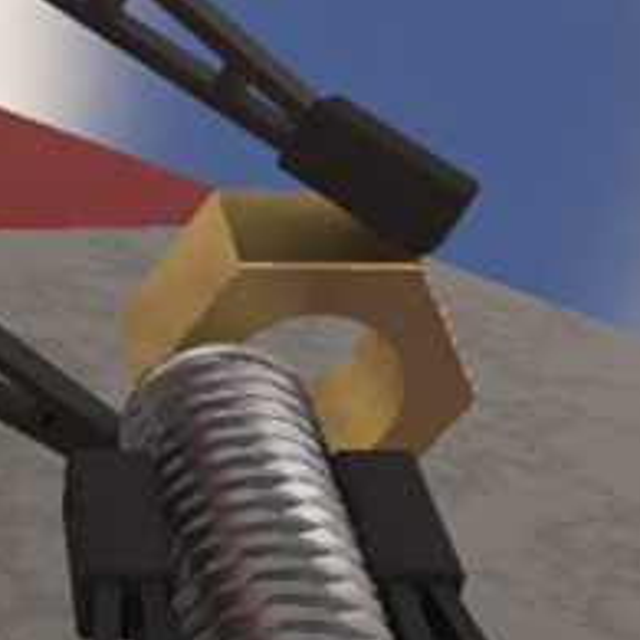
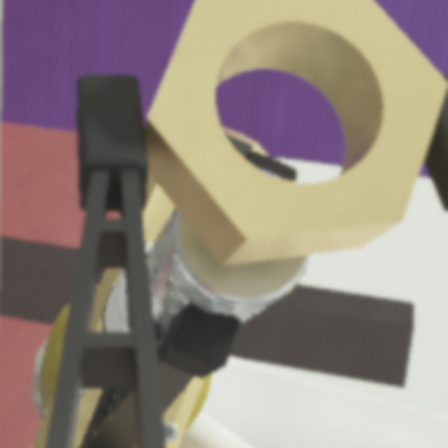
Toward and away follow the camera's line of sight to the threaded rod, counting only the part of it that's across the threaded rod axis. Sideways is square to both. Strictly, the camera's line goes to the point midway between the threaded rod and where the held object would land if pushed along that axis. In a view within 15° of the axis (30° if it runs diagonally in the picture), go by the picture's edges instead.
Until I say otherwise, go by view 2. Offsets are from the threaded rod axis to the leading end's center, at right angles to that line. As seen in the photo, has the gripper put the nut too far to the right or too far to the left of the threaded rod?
It has put it too far to the right.

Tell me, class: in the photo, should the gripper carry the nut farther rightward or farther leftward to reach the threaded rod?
It should carry it farther leftward.

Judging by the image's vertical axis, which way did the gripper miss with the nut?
Up

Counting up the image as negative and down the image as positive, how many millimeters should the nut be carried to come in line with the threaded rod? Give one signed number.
+11.2 mm

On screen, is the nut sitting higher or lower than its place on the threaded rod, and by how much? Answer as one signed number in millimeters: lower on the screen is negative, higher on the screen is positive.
+11.2 mm
